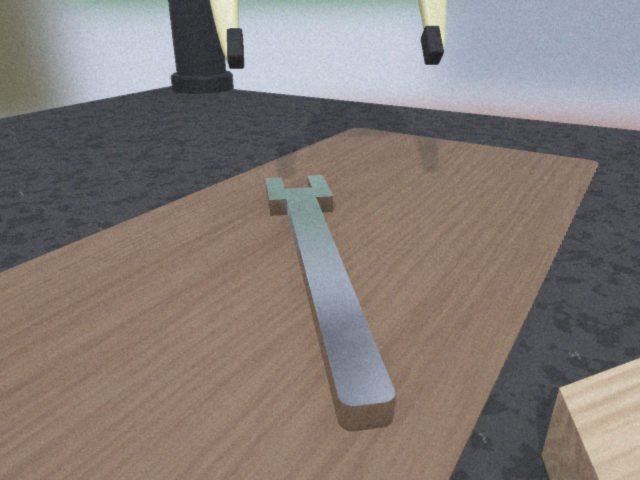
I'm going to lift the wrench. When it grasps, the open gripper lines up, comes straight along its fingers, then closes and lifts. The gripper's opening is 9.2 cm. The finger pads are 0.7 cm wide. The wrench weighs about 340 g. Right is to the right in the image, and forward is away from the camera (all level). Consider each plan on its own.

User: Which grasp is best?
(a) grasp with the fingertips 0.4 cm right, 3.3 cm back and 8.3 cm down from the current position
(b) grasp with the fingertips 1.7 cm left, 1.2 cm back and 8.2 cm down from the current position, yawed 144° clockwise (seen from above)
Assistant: (a)
